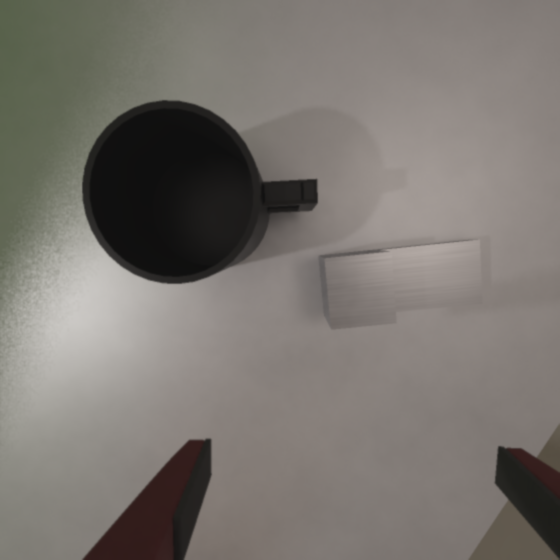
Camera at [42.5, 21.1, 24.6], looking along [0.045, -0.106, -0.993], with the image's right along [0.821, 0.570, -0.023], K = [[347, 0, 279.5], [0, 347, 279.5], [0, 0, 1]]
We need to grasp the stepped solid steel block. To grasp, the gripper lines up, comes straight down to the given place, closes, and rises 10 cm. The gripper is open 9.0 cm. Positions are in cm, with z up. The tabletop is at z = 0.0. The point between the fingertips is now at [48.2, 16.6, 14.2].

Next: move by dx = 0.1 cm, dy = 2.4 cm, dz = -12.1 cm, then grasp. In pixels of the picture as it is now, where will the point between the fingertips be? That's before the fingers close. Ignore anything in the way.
[340, 317]

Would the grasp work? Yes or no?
Yes

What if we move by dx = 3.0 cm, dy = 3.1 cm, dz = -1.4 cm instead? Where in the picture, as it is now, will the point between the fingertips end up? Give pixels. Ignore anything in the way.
[466, 416]

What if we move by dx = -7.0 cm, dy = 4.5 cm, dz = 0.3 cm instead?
[249, 215]

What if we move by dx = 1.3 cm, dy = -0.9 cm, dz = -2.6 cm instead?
[354, 453]

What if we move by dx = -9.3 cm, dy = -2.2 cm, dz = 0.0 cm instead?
[68, 350]
